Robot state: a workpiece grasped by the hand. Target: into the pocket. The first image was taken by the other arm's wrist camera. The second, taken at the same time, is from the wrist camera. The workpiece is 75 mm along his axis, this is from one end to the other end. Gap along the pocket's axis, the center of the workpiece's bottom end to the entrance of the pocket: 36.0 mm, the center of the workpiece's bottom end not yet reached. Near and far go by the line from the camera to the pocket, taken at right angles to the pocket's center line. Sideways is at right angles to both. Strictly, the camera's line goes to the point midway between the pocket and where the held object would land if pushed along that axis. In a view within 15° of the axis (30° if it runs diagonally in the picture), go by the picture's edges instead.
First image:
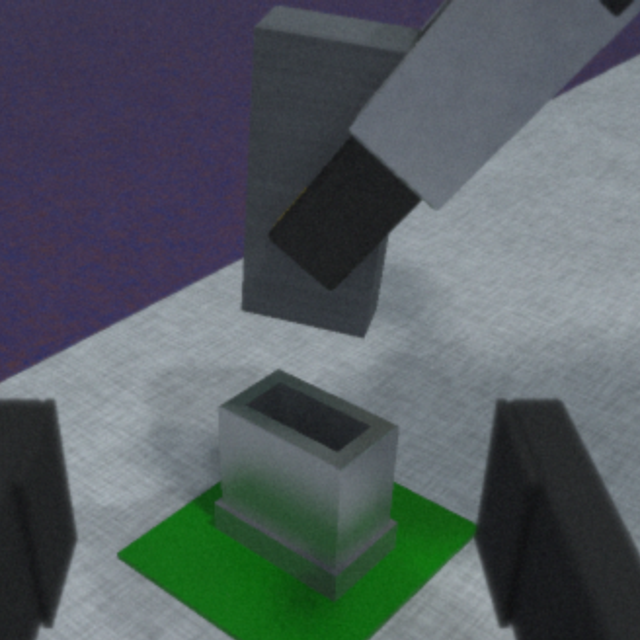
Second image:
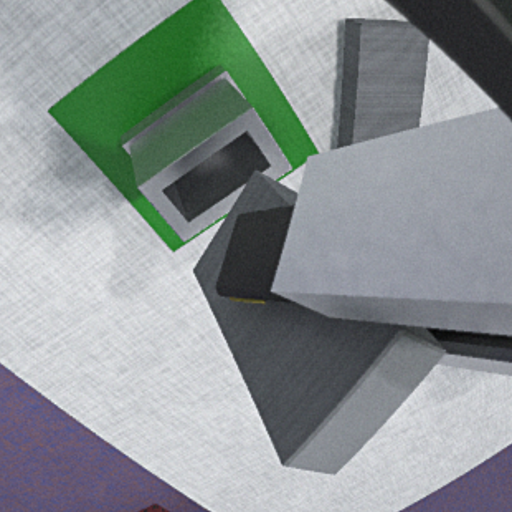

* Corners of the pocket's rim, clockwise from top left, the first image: (245, 404), (280, 382), (371, 426), (337, 452)
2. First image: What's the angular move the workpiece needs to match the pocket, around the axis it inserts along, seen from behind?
24 degrees clockwise
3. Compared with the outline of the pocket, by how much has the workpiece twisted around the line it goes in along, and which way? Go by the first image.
Anticlockwise, 24°.
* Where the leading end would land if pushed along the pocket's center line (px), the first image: (306, 415)
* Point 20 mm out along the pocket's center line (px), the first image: (308, 359)
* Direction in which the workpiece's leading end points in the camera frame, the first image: [-0.07, 0.72, 0.69]
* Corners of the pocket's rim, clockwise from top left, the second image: (161, 190), (247, 130), (271, 166), (188, 223)
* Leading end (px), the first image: (309, 311)
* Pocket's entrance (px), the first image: (307, 415)
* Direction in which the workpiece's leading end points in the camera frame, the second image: [-0.14, -0.51, 0.85]
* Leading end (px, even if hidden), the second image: (243, 230)
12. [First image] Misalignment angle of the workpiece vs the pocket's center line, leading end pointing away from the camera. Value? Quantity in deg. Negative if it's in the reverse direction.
4
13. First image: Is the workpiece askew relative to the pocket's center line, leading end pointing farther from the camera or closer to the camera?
Farther
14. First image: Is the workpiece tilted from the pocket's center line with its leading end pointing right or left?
Left
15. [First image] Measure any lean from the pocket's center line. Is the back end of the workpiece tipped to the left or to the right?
right
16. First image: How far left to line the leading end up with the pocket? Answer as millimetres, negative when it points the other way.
0
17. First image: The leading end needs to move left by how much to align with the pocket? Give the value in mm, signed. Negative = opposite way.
0
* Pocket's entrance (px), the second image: (217, 177)
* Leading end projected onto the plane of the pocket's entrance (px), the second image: (217, 178)
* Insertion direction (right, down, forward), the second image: [-0.06, -0.56, 0.83]
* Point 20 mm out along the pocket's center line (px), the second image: (230, 204)
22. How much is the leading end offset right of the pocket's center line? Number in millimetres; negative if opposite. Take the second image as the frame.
0
